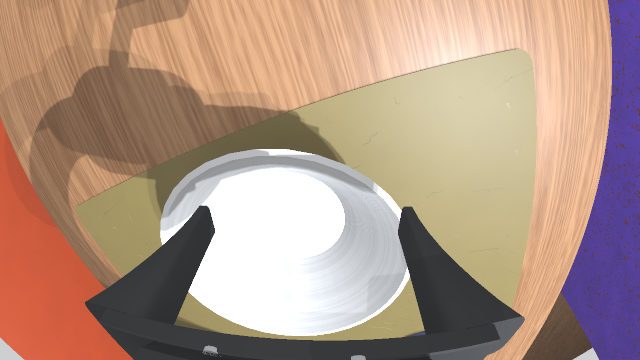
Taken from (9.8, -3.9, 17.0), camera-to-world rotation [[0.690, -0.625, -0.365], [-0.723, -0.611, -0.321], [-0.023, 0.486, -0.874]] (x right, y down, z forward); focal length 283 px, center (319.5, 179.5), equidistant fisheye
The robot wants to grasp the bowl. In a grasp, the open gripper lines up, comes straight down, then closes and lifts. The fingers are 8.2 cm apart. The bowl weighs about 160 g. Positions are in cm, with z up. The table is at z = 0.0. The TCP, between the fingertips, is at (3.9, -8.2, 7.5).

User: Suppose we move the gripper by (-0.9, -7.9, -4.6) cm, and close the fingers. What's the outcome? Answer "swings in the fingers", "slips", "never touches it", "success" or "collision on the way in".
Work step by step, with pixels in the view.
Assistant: Open fingertips: (325, 252) and (440, 249)
Their height above the table: 3.0 cm
Way in: clear.
The fingers overlap it by 2.6 cm from their tips.
Width at the pads: 2.2 cm
Once gripped, the pads press on it about 20° from head-on.
Weight: about 160 g
Center of mass: (287, 237), 6.9 cm horizontally from the middle of where it's gripped
That's more twist than the pads can resist.
Answer: swings in the fingers

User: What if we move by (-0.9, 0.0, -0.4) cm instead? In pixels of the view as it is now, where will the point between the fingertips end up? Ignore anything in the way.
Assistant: (291, 225)

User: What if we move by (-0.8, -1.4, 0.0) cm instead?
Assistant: (314, 248)

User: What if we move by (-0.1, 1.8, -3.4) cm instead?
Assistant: (280, 159)

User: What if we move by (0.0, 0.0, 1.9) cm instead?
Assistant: (300, 251)

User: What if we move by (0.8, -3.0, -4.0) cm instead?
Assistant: (357, 199)

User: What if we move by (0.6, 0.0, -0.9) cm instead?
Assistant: (314, 200)

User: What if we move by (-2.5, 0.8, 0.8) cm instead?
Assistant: (250, 254)

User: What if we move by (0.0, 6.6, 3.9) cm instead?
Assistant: (114, 163)
